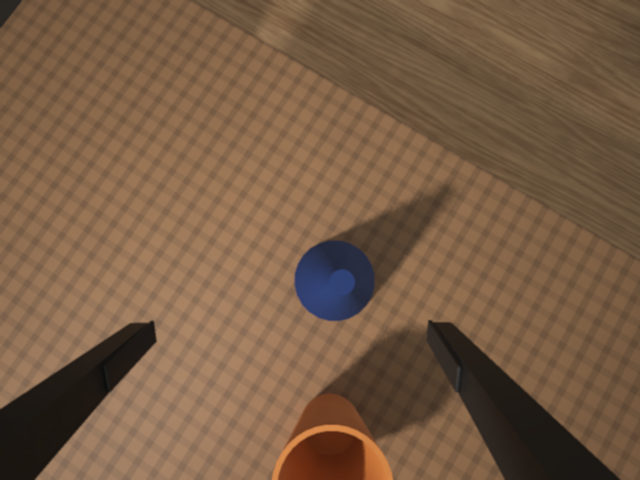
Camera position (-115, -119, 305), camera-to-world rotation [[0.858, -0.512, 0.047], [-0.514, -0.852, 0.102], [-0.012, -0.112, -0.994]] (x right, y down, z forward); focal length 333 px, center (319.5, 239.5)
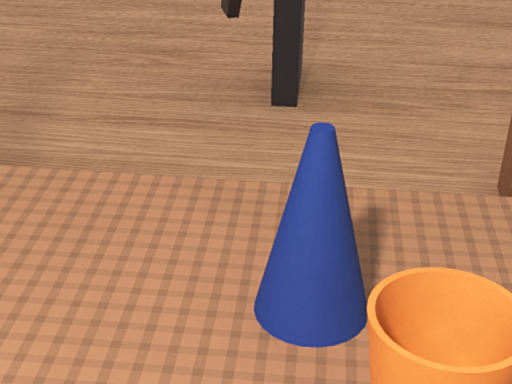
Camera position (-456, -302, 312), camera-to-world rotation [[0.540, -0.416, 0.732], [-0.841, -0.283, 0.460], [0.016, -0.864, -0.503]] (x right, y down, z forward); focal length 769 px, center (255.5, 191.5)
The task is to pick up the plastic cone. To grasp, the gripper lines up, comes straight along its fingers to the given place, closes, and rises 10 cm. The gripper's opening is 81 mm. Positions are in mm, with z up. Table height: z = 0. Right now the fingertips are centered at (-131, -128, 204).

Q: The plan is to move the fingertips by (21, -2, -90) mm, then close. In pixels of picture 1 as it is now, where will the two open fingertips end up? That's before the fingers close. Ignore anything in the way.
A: (269, 289) and (412, 289)

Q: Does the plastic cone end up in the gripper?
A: Yes

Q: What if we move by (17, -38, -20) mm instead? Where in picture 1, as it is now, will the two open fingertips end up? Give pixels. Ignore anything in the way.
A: (277, 390) and (510, 390)

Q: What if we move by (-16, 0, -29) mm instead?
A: (156, 340) and (368, 340)
